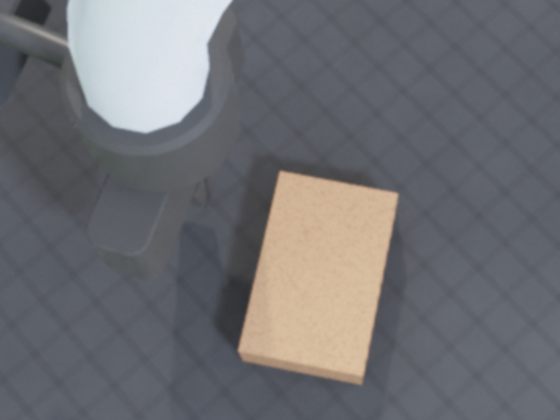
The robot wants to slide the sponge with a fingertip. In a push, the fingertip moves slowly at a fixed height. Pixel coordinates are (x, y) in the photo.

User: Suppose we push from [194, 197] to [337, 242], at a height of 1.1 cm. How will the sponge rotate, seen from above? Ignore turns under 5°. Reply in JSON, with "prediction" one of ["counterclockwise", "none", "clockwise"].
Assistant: {"prediction": "clockwise"}
